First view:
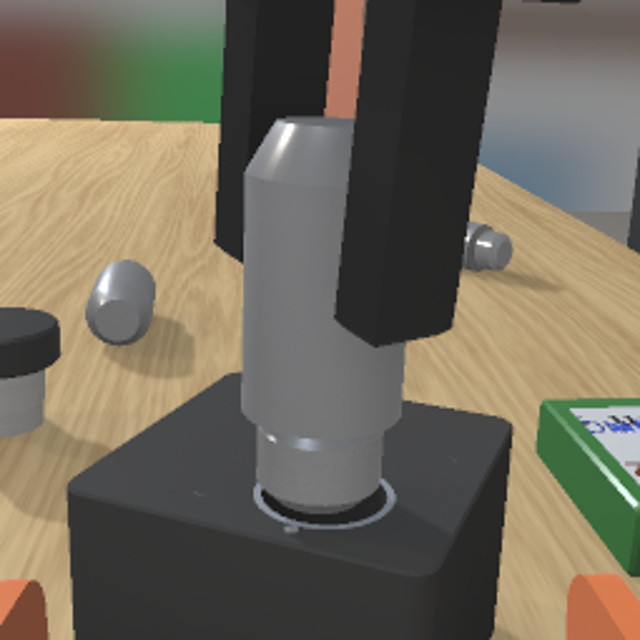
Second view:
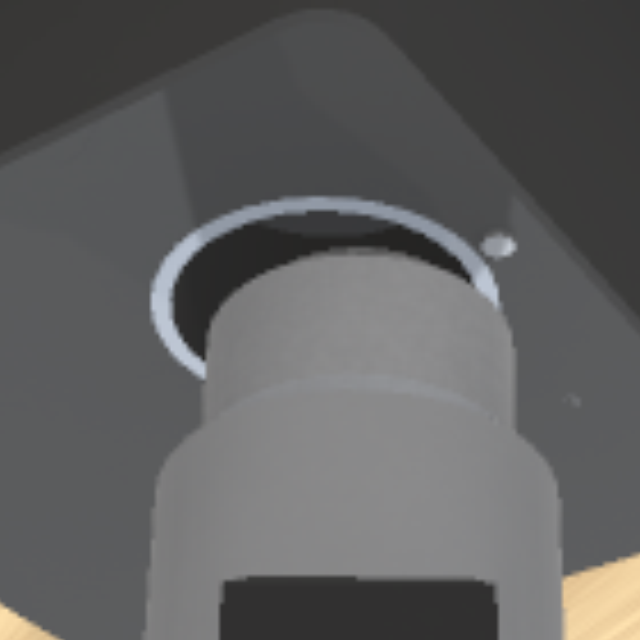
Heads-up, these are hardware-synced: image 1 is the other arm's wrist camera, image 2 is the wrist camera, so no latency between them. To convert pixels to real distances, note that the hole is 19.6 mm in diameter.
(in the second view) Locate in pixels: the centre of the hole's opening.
(325, 311)
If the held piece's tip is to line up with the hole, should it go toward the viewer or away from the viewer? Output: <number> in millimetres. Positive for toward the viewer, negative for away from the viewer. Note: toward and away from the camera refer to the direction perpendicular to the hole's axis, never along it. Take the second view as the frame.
-1
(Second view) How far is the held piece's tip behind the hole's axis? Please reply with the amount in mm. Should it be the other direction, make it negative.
-1
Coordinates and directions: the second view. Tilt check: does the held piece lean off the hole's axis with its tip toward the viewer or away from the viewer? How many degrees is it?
0 degrees
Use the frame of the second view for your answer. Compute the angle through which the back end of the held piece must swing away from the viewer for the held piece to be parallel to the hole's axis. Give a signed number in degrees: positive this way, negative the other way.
0
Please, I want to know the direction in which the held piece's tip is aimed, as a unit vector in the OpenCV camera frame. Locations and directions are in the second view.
[0.01, -0.87, 0.49]
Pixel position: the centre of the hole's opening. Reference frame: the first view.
(324, 493)
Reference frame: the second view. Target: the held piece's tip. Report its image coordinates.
(360, 314)
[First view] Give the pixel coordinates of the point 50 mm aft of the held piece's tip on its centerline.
(331, 161)
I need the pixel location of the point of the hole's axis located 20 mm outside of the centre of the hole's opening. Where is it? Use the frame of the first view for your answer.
(328, 371)
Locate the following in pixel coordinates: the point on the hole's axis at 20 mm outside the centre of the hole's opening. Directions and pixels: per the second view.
(320, 586)
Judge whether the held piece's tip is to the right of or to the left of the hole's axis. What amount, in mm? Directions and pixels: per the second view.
Right, 2 mm
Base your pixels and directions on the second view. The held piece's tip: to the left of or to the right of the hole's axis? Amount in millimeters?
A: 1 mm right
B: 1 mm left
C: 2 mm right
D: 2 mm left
C
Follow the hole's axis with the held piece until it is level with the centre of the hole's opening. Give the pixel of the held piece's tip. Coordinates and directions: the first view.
(317, 501)
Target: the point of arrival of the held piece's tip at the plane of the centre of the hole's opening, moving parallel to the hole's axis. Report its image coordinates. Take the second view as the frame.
(360, 297)
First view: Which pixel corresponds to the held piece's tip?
(317, 493)
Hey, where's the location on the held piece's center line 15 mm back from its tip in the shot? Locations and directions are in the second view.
(357, 520)
